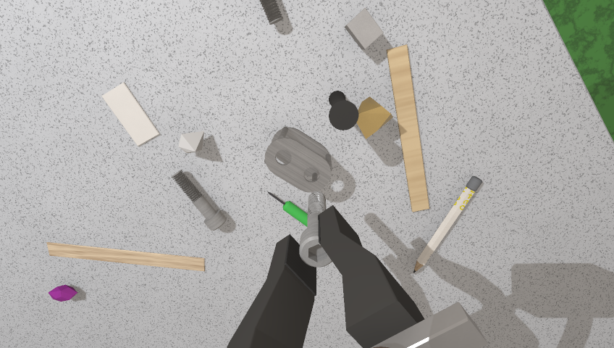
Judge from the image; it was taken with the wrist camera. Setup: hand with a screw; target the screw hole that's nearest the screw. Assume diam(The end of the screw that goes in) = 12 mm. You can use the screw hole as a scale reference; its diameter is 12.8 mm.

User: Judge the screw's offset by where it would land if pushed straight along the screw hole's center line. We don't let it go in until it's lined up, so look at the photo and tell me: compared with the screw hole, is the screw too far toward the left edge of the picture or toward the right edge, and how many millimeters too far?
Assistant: Toward the right edge, 4.5 mm

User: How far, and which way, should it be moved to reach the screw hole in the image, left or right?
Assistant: 4.5 mm left

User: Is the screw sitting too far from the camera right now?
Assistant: Yes

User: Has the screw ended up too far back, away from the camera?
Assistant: Yes
